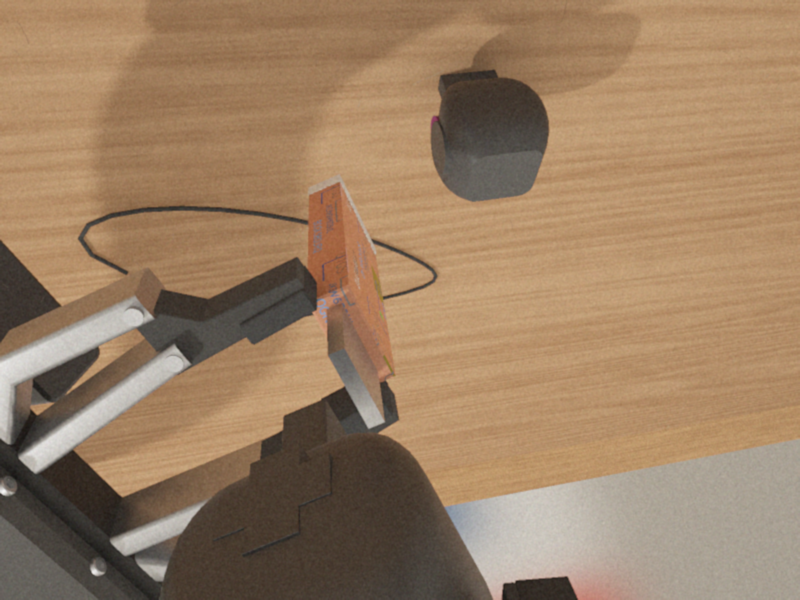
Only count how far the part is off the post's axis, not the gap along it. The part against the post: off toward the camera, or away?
away
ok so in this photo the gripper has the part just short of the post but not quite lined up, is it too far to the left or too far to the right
too far to the left
